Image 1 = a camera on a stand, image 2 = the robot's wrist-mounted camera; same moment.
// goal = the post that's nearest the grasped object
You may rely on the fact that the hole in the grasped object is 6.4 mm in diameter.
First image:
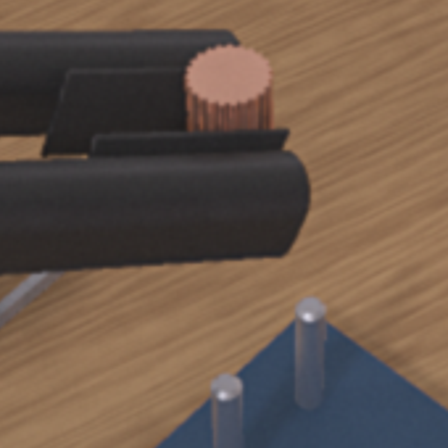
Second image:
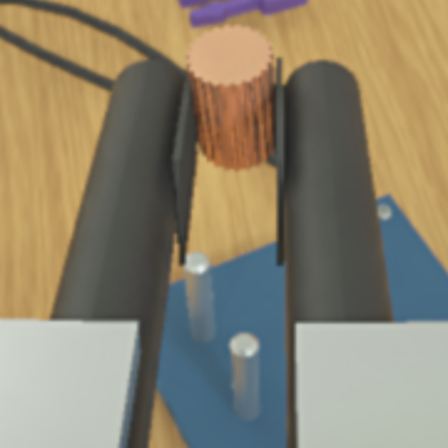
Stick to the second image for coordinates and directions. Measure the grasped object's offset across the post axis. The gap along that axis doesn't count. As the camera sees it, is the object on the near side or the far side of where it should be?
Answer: the far side

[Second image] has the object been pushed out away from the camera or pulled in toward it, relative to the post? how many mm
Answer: pushed out away from the camera, 2.6 mm

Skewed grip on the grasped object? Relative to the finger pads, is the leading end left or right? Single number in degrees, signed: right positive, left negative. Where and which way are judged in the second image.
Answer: 3

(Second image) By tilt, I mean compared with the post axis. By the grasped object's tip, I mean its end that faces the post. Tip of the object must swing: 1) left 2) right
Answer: 1

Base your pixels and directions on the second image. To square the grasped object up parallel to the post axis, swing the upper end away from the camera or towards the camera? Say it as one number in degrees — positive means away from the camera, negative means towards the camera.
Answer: 0
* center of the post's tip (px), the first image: (226, 383)
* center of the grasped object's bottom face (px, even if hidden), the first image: (233, 163)
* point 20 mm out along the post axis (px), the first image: (224, 323)
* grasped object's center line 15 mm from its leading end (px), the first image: (230, 101)
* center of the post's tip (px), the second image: (244, 342)
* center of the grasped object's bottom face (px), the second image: (239, 140)
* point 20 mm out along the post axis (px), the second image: (242, 293)
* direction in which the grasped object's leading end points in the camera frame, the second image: [0.05, 0.70, 0.71]
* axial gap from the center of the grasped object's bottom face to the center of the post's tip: 65.4 mm
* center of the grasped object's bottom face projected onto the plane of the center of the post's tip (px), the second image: (246, 332)
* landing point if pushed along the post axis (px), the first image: (239, 381)

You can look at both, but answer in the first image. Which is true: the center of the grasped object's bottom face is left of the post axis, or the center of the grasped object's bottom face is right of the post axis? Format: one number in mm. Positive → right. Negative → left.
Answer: 2.6

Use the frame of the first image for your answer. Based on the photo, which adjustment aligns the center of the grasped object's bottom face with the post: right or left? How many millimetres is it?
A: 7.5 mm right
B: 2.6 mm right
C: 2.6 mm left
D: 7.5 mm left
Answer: C
